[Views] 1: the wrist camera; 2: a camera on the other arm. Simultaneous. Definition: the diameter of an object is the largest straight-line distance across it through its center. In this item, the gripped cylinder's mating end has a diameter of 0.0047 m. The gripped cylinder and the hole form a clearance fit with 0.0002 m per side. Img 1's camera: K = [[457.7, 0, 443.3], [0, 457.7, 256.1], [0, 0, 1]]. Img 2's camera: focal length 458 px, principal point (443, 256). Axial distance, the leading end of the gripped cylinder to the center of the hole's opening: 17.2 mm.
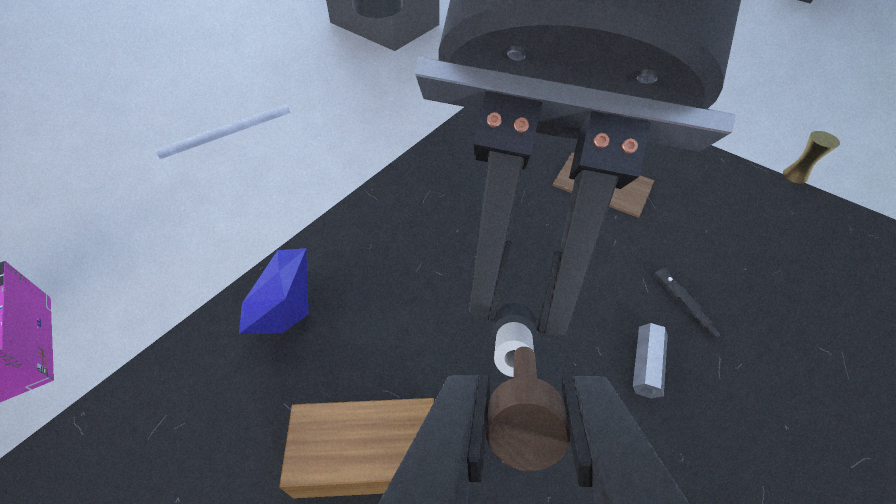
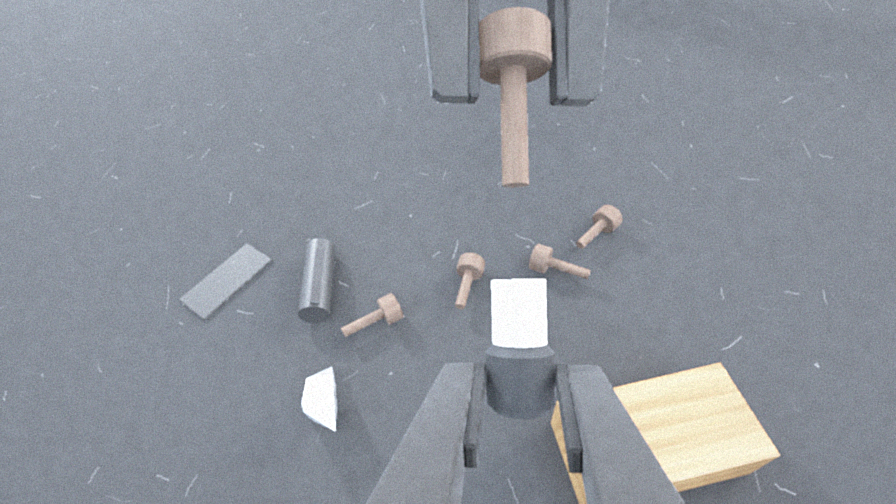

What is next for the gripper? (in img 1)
Shift the gripped cylinder 2.5 mm left and 9.6 mm away from the camera. Then slide it straight in.
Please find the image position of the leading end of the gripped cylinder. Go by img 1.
(524, 355)
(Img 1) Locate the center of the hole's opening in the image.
(514, 358)
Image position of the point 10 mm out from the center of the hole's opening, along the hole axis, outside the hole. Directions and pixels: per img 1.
(513, 377)
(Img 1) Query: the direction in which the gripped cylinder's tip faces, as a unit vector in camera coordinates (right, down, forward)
[0.15, -0.25, 0.96]
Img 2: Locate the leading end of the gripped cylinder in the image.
(515, 185)
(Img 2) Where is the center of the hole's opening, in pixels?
(518, 280)
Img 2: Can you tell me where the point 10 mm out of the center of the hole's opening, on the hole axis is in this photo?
(517, 230)
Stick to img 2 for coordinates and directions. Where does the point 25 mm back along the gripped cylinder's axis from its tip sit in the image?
(512, 49)
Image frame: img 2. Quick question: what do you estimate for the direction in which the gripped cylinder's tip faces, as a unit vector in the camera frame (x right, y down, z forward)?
[0.02, 1.00, -0.04]
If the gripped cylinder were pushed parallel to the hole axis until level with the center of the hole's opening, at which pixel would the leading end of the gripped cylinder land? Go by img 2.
(517, 280)
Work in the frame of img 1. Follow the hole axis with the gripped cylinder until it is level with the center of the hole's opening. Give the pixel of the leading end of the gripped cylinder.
(523, 325)
